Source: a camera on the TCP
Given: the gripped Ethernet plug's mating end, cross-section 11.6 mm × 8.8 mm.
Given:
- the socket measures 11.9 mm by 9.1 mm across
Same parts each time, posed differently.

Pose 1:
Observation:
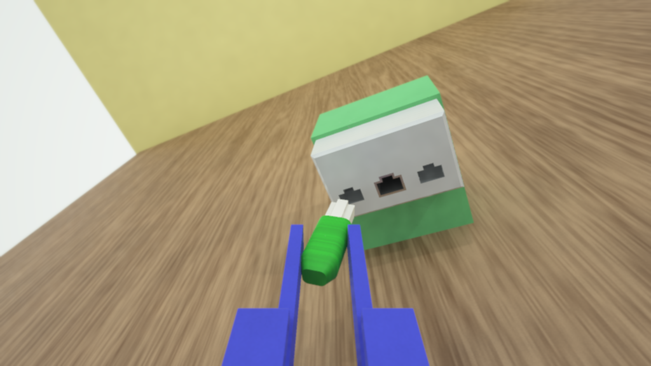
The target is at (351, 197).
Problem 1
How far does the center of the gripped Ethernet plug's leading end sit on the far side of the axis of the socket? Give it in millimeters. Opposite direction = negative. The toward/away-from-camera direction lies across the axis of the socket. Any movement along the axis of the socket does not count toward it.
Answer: 1.0
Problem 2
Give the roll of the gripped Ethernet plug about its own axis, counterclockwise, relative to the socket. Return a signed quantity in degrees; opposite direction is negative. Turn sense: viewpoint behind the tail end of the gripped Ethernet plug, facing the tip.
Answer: -22
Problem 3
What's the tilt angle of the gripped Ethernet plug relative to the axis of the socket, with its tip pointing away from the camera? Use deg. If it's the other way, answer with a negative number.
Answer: -2
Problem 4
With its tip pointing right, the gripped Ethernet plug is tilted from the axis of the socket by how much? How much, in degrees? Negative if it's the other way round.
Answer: 9
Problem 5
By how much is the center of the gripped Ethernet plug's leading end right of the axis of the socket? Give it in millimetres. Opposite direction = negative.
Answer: -3.7
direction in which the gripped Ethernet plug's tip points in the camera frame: [0.27, -0.48, 0.84]
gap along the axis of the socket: 10.3 mm

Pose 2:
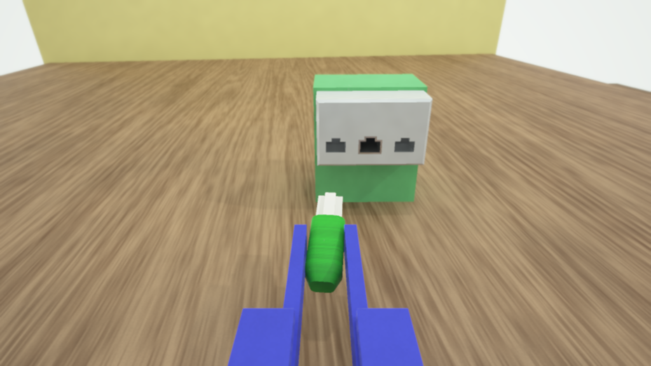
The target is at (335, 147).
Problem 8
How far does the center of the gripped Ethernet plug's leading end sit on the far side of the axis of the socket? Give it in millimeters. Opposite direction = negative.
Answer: 8.9
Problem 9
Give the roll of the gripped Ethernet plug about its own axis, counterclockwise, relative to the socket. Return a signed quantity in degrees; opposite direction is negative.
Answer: 0
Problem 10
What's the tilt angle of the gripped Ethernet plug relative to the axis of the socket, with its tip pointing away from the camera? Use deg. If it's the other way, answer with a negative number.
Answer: -14
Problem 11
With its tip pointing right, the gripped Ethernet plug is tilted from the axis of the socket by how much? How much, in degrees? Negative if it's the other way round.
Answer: 5
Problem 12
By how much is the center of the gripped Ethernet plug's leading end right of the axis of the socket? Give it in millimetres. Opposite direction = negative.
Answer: -4.1
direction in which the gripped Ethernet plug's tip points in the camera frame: [0.08, -0.65, 0.76]
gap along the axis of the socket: 49.1 mm

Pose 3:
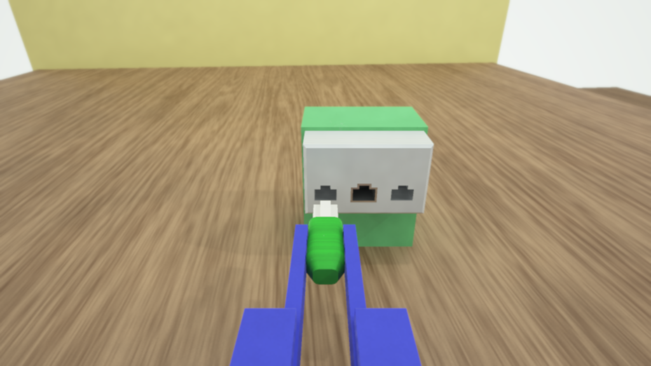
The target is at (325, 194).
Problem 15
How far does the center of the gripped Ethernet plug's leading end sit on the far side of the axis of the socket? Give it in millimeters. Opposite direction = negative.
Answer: 0.0
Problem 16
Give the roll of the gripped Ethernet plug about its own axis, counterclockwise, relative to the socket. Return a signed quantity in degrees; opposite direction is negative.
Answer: 0
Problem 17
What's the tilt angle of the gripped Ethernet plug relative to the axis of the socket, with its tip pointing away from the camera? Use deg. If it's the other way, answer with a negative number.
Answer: 0
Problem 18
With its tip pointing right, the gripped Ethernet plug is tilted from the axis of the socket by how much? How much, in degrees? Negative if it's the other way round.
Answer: 0
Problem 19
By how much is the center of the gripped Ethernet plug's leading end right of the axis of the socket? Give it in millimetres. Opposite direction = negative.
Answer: 0.0
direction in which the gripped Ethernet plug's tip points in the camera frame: [0.00, -0.45, 0.89]
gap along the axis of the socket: 15.7 mm

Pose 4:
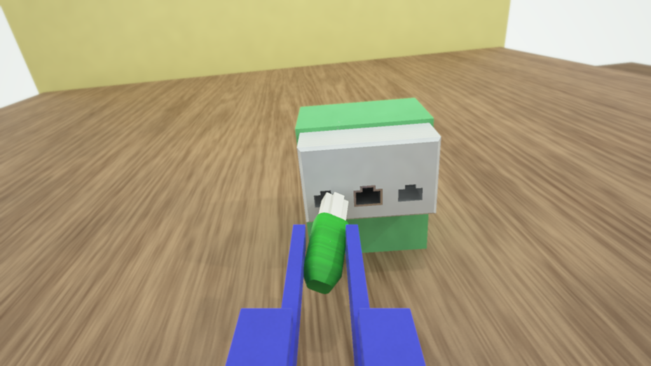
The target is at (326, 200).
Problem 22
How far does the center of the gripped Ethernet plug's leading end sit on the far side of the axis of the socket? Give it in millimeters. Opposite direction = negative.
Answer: -0.6
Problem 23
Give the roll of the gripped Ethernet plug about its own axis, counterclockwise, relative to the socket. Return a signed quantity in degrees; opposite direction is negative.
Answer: -28
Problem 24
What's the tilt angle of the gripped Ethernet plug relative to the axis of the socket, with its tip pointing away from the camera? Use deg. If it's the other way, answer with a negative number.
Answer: -14
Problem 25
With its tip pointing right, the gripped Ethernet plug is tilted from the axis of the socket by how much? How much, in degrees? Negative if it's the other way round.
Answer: 9
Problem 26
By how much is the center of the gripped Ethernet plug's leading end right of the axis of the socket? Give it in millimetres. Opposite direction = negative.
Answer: 4.2
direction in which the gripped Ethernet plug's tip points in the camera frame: [0.14, -0.65, 0.75]
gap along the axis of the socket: 1.2 mm

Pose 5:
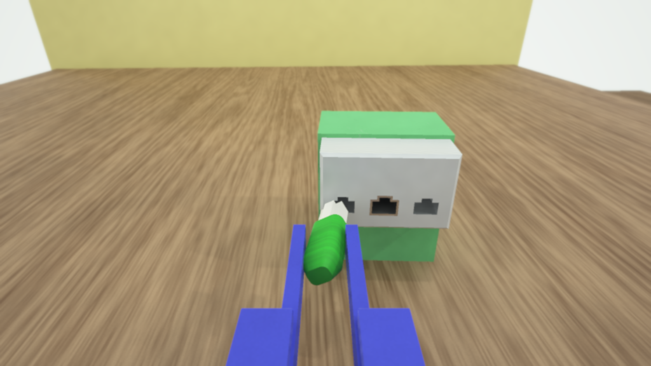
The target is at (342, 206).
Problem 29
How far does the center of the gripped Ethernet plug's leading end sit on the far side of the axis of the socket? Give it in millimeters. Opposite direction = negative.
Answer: 1.2
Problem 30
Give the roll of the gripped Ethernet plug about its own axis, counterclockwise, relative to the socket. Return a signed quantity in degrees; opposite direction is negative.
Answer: 30
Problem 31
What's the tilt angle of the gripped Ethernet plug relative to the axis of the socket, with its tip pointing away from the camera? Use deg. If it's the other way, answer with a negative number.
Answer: 0
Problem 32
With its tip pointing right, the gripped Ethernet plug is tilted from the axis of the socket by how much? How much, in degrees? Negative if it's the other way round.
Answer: 6
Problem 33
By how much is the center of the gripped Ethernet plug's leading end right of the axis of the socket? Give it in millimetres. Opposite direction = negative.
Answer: -3.9
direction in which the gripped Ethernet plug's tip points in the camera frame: [0.14, -0.44, 0.89]
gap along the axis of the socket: 1.6 mm

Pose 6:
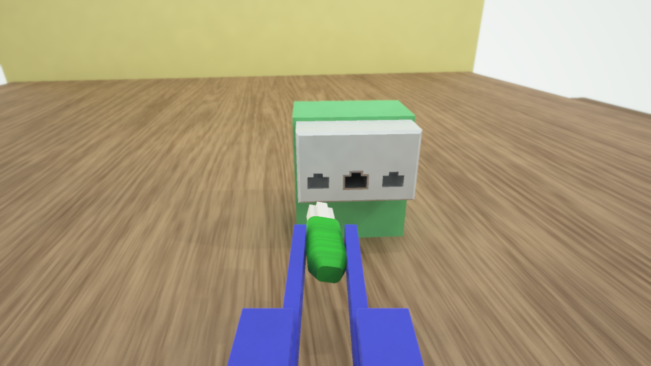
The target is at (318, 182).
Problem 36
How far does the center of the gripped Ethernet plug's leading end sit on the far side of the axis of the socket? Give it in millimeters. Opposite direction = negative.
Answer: 6.3
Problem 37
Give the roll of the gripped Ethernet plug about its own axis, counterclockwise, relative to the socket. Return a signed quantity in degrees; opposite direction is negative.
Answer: -13
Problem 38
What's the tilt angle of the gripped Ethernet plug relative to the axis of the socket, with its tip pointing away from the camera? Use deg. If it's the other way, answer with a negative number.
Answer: 0
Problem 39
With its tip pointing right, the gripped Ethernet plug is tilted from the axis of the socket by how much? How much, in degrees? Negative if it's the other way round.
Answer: -2
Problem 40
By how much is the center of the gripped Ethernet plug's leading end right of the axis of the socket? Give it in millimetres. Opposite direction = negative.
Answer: -0.6
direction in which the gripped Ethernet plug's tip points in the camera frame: [-0.09, -0.41, 0.91]
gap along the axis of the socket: 21.0 mm

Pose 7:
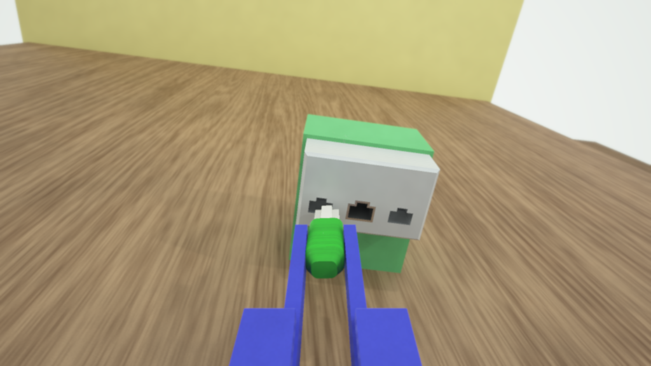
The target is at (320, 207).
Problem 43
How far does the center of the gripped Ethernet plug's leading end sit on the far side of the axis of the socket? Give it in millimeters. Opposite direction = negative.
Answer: 2.7
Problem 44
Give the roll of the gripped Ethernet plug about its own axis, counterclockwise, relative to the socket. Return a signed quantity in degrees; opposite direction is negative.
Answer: 11
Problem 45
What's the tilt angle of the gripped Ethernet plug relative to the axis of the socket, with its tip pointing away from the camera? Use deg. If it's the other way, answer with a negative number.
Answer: 5
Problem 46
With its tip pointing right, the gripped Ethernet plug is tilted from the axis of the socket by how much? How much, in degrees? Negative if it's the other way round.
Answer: 1
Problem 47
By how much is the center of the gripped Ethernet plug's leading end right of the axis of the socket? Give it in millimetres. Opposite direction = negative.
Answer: 3.7
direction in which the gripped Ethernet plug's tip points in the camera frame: [0.03, -0.33, 0.94]
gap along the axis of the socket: 3.0 mm

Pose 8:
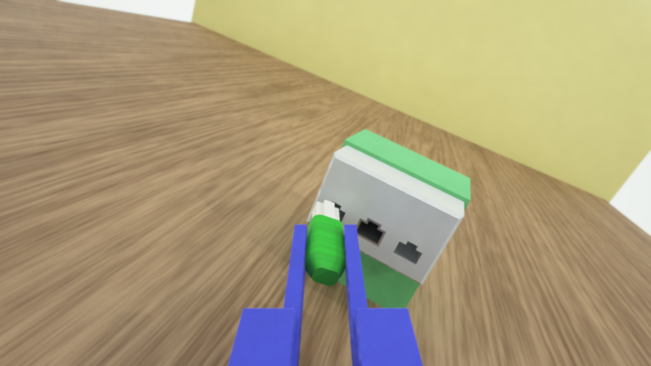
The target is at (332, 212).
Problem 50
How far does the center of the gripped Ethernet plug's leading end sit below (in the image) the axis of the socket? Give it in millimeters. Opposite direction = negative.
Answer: -2.1
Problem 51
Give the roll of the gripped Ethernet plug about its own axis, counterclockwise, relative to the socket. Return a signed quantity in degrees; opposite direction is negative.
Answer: -1
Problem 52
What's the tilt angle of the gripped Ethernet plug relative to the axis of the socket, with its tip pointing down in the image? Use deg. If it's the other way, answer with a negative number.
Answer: -10
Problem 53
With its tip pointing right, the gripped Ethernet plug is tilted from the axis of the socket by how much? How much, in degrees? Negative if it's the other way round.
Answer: -20
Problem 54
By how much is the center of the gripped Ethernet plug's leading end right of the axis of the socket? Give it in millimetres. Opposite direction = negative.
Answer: -2.9
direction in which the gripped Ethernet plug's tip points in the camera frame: [0.00, -0.45, 0.89]
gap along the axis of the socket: 2.6 mm
